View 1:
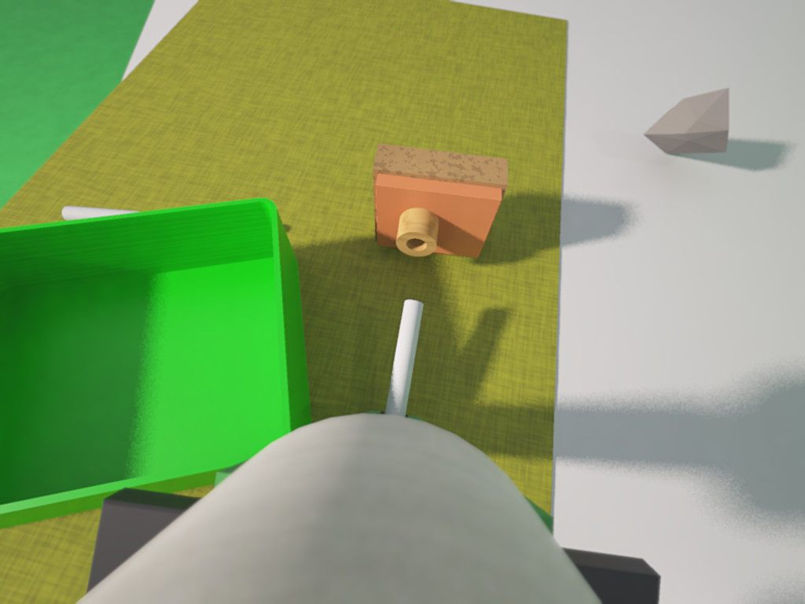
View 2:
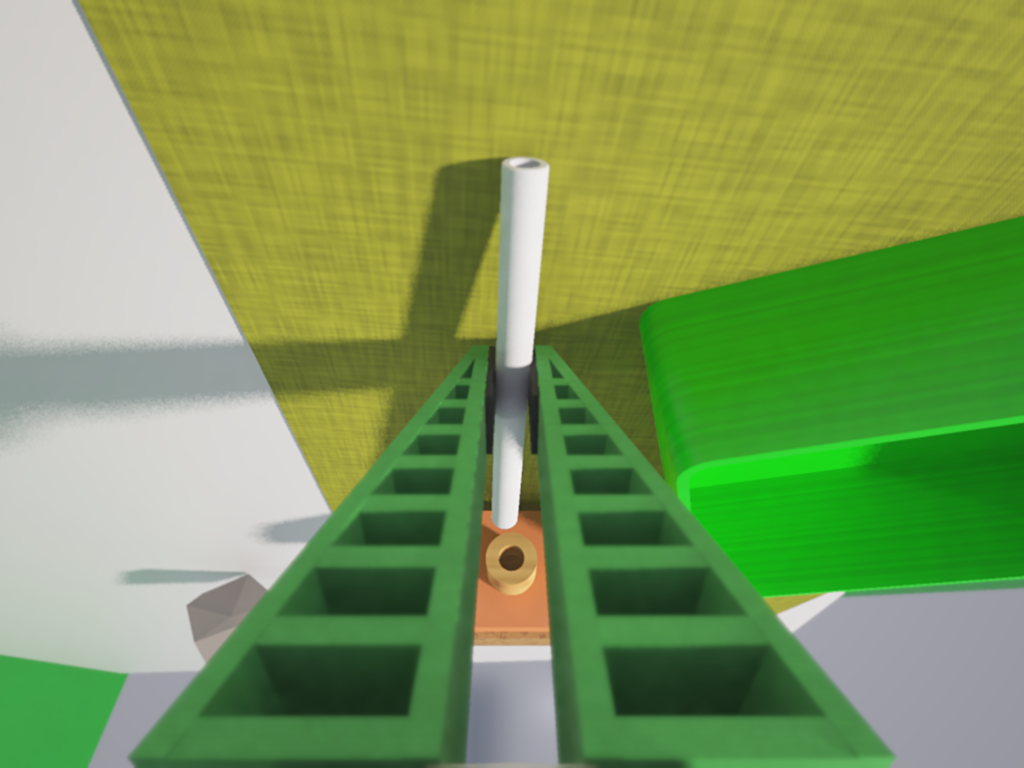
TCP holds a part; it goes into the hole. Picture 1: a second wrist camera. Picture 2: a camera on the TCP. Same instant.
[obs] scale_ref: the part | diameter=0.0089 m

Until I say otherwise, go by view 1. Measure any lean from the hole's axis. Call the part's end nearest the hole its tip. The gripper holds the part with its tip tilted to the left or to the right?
The tip is tilted to the right.
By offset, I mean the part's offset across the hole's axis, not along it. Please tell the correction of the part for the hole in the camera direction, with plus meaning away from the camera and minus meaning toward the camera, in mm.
-4.0 mm
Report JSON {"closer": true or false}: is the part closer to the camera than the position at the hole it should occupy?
{"closer": false}
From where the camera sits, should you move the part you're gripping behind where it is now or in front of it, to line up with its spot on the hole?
In front
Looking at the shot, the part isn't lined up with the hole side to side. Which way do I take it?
Left
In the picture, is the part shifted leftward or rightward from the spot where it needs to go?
It's shifted rightward.
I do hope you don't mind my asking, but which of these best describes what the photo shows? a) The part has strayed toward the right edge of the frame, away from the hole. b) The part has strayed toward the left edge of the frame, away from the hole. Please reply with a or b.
a
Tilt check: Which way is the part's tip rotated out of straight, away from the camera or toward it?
The tip is rotated 11° toward the camera.
